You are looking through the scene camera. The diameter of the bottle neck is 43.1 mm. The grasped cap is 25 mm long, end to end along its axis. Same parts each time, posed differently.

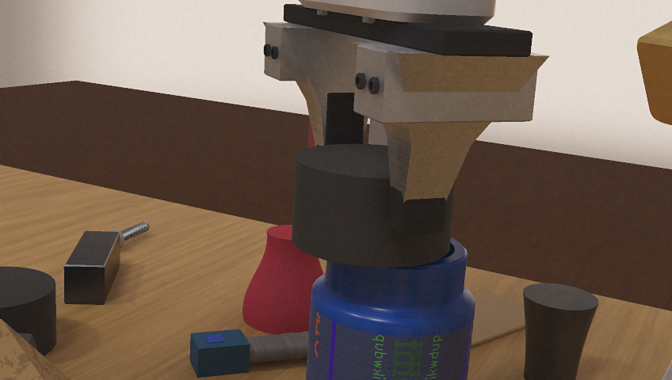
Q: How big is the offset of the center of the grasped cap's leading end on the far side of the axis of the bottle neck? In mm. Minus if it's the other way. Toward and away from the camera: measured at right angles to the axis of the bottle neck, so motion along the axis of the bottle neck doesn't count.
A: -4

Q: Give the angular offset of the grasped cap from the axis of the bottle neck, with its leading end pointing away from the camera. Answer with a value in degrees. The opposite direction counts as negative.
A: 0.2

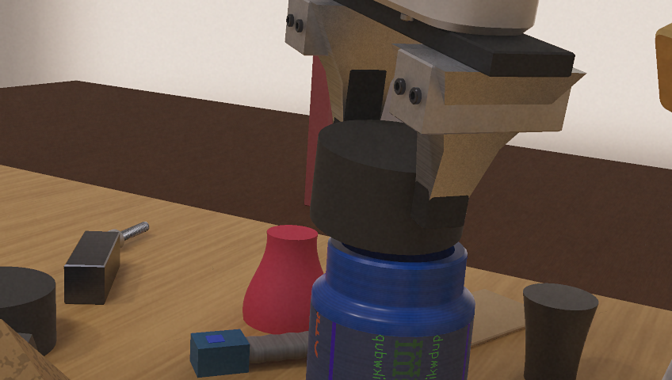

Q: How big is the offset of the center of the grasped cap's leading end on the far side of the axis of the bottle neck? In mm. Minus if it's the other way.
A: 5

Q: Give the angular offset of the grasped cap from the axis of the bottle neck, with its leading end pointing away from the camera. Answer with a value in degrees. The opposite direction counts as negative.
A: 7.2

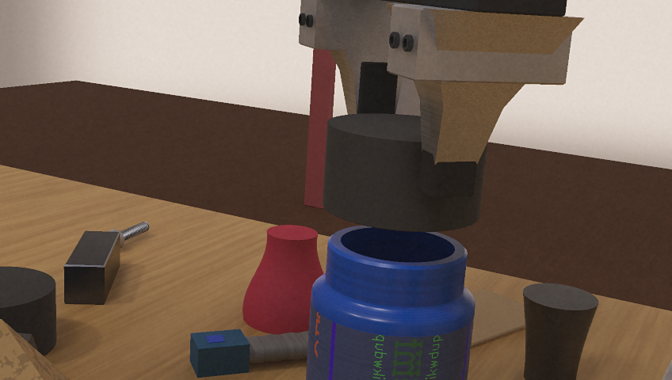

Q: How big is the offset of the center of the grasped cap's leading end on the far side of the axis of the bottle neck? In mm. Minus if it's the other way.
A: 0

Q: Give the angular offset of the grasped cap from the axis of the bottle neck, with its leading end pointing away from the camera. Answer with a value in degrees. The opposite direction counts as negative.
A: 0.0

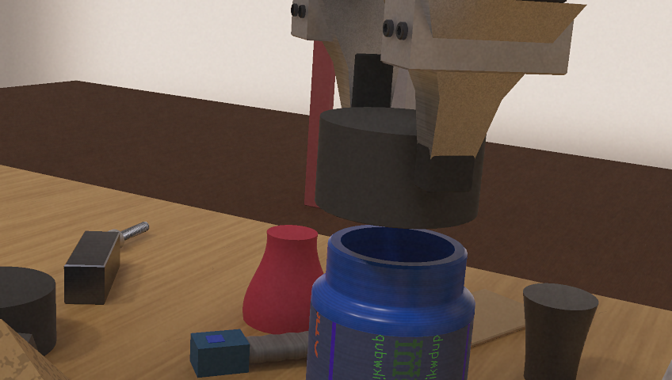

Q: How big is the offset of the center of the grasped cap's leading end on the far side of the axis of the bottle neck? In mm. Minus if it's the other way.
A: -9

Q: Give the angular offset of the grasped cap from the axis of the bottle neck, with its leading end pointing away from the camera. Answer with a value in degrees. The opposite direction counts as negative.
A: 0.0

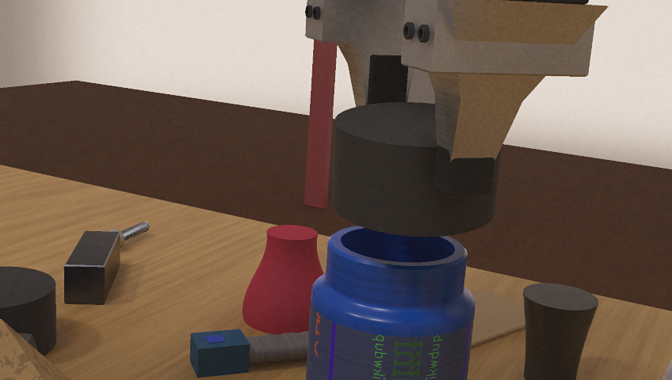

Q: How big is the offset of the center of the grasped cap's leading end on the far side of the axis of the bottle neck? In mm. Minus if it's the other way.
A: -7

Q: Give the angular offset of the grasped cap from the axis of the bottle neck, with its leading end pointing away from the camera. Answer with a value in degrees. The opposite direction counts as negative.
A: 6.1

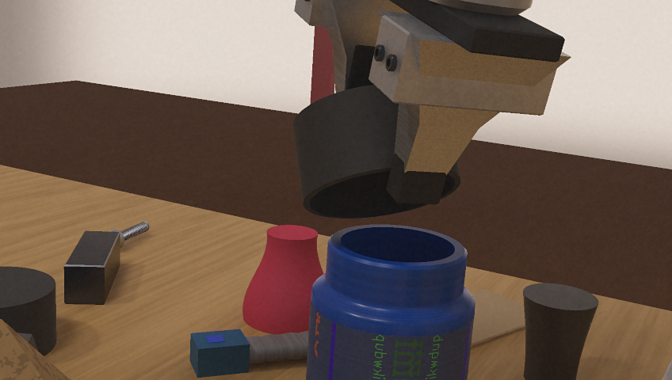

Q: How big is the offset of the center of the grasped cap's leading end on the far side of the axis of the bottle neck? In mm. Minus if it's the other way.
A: -3

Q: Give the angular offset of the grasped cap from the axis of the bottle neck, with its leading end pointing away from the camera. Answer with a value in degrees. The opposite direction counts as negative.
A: -30.9

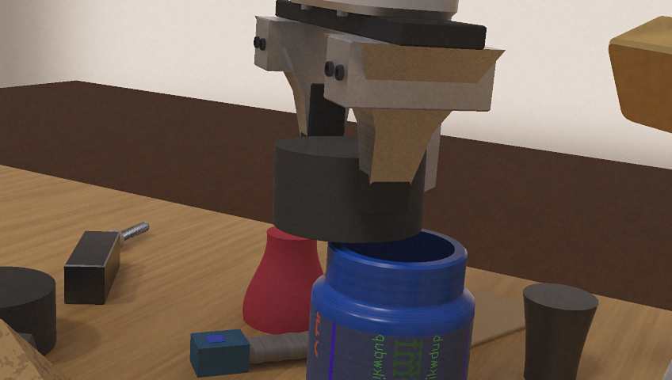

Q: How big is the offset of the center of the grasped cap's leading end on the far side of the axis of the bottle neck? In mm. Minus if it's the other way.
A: 11

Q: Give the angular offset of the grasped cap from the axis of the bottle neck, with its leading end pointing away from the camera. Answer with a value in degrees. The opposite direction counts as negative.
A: -2.9

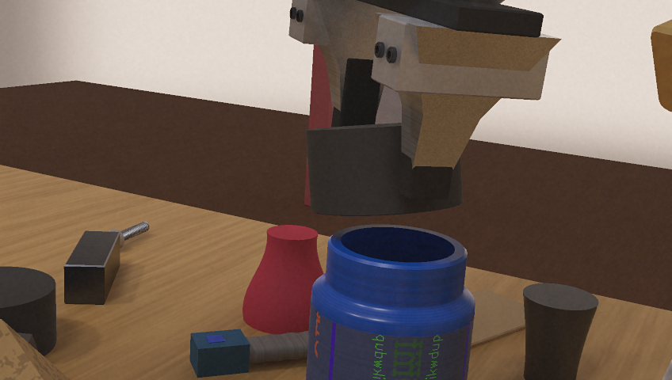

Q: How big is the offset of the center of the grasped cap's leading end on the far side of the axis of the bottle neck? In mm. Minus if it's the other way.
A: 9

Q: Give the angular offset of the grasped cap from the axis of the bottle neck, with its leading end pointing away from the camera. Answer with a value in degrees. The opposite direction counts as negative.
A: -8.1
